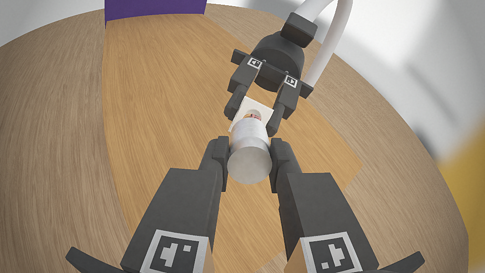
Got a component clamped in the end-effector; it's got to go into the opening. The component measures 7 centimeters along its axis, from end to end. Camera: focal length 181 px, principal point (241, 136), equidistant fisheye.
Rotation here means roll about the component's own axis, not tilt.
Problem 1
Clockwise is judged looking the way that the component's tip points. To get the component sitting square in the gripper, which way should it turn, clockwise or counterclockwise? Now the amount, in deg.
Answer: Counterclockwise, 25°
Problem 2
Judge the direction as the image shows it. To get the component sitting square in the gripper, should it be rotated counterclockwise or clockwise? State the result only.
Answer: Counterclockwise
